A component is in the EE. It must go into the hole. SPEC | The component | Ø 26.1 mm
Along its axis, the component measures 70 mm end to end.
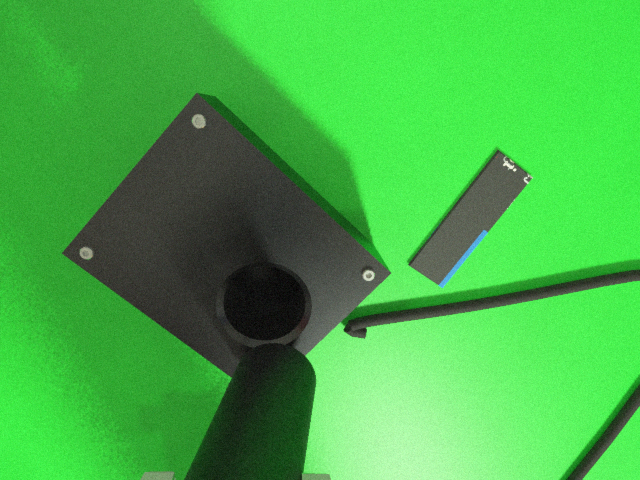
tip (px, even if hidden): [277, 375]
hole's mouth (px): [264, 307]
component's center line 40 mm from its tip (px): [246, 476]
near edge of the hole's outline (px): [267, 268]
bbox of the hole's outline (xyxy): [222, 268, 305, 343]
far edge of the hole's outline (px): [261, 343]
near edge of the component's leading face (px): [280, 345]
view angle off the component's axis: 36°
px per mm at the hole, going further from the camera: 2.8
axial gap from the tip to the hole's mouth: 8.2 mm
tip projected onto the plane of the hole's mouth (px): [277, 360]

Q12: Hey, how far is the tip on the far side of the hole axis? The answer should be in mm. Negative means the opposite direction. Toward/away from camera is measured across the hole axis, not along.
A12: 20.1

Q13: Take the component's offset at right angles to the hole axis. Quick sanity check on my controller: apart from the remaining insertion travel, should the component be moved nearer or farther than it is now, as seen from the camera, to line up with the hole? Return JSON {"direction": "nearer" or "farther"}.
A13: {"direction": "nearer"}

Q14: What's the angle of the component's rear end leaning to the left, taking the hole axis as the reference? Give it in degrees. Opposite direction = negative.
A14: 8
